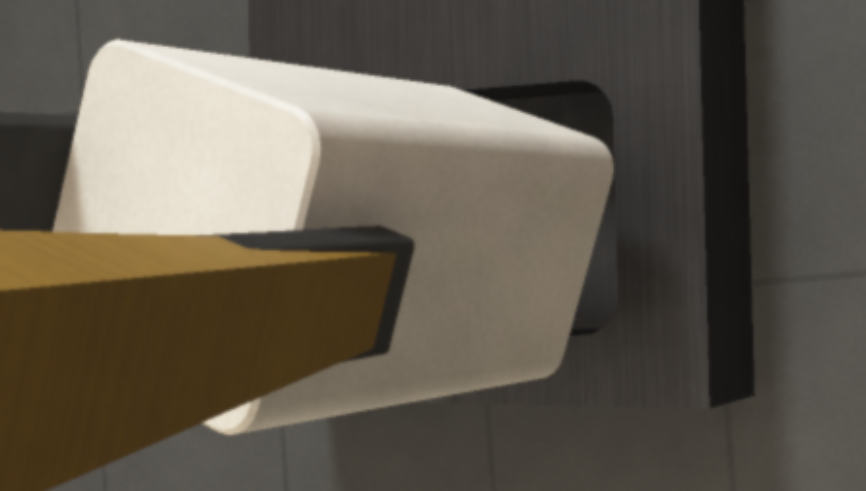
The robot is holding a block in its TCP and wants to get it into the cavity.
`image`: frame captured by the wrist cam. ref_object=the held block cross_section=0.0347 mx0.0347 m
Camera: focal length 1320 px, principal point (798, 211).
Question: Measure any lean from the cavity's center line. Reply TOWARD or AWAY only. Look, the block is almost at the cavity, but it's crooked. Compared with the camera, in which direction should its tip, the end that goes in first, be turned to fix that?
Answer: AWAY
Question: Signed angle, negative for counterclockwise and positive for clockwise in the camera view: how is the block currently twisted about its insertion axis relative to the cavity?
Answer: 20°
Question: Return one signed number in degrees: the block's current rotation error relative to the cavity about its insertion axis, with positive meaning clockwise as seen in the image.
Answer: 20
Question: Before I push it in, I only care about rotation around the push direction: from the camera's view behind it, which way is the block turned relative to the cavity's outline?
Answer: Clockwise
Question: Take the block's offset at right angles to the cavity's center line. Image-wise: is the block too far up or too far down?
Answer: Too far down
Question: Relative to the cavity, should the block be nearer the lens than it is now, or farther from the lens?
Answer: Farther
